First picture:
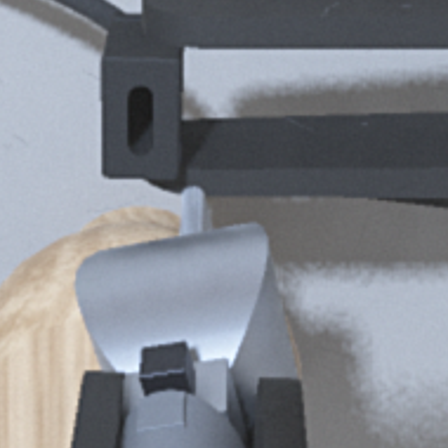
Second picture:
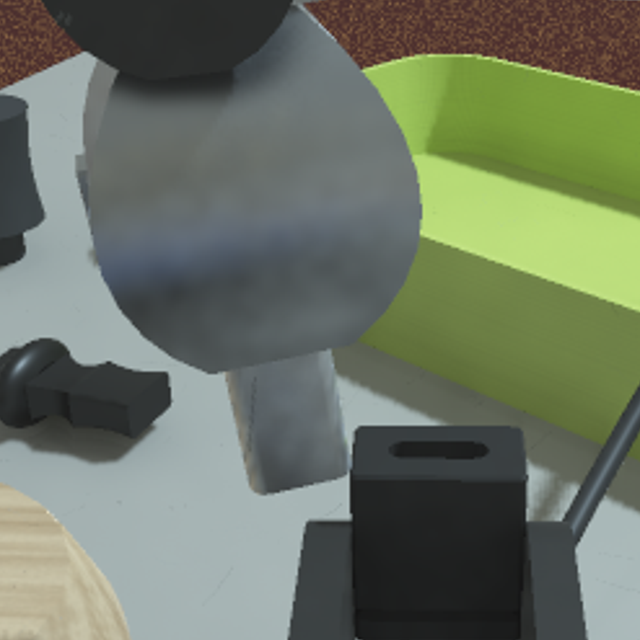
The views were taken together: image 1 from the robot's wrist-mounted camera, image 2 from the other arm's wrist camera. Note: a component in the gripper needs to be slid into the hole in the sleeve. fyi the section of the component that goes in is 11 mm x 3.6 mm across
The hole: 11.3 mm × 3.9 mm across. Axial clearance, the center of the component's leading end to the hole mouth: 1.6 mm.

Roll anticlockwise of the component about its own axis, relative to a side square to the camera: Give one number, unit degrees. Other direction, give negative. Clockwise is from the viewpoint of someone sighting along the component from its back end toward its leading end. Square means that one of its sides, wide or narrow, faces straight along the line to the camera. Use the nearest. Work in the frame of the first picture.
14

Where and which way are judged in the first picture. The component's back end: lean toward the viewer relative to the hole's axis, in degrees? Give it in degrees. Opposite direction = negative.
-7

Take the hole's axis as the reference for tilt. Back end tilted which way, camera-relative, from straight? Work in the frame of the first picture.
Away from the camera.

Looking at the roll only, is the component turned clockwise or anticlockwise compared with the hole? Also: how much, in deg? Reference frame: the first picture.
anticlockwise, 14 degrees

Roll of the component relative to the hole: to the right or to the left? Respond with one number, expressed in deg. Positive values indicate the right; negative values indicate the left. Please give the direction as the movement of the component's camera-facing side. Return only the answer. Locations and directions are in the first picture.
-14

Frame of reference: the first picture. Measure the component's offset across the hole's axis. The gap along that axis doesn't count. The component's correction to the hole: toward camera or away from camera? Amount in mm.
Toward camera, 14.0 mm.

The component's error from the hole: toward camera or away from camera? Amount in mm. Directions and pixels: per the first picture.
Away from camera, 14.0 mm.
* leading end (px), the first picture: (198, 215)
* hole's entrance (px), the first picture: (140, 121)
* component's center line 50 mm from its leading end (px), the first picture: (190, 428)
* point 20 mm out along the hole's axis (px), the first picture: (132, 175)
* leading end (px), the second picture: (301, 479)
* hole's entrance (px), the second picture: (438, 450)
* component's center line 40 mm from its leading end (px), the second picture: (226, 101)
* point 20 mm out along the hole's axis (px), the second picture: (439, 283)
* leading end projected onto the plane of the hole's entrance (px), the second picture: (301, 492)
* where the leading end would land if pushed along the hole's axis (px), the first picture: (198, 210)

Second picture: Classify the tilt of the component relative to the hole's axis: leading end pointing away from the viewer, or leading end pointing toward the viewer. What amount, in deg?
0 degrees
